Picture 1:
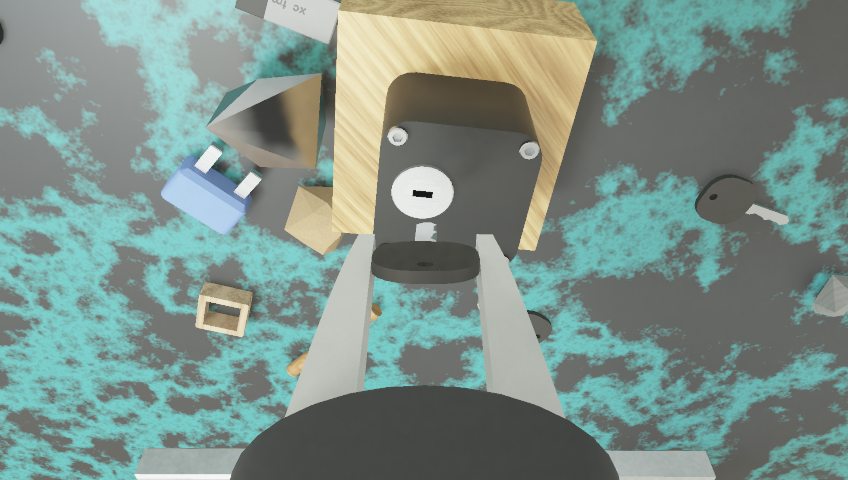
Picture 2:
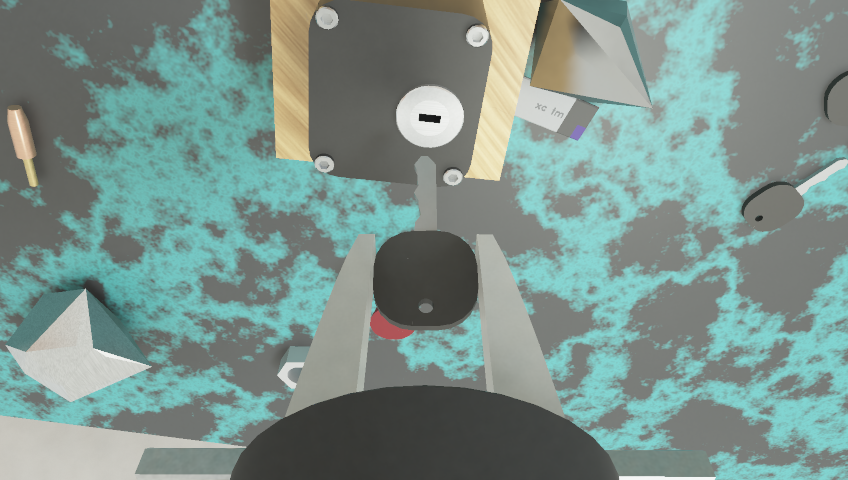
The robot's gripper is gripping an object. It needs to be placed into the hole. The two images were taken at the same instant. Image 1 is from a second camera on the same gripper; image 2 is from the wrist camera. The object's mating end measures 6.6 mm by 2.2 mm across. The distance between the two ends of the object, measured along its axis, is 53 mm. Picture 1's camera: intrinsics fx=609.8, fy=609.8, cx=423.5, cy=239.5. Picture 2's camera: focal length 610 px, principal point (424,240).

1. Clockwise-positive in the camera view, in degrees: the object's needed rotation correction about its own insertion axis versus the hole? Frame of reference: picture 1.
7°
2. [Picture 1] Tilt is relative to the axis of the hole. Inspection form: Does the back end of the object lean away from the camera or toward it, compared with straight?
The back end leans 24° toward the camera.
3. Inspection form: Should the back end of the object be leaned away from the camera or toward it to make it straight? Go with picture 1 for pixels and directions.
The back end should be leaned 24° away from the camera.
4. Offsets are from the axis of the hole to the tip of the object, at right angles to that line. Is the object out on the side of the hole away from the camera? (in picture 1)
No
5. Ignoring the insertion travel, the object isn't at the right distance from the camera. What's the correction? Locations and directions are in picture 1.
Move it farther from the camera.
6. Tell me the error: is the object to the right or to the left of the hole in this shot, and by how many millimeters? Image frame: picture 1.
To the right, 1.6 millimeters
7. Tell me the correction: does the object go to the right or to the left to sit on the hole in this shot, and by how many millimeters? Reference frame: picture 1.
To the left, 1.6 millimeters
